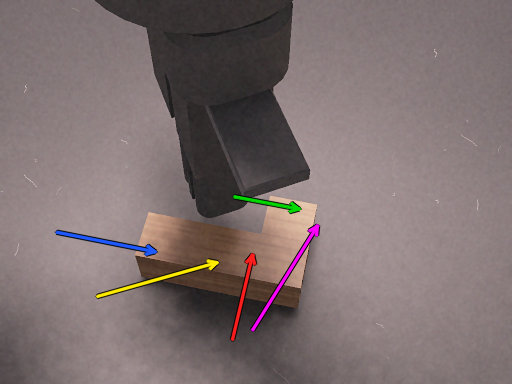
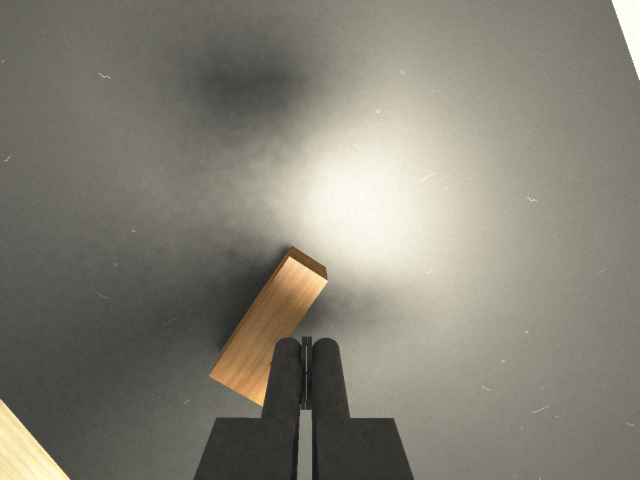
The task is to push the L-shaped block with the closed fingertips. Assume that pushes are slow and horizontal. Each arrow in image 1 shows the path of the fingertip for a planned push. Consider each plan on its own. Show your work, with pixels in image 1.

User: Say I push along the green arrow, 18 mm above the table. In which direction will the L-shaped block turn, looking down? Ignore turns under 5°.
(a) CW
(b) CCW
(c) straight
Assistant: Center of mass: (237, 254)
Path: (234, 196) to (298, 209)
Looking along the push, its line passes 26 mm left of the center of mass.
Pushing on the left turns it clockwise.
Answer: a

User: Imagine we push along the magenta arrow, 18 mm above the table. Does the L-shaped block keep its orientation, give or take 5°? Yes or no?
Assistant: Center of mass: (237, 254)
Path: (252, 329) to (317, 226)
Looking along the push, its line passes 26 mm right of the center of mass.
Pushing on the right turns it counterclockwise.
Answer: No
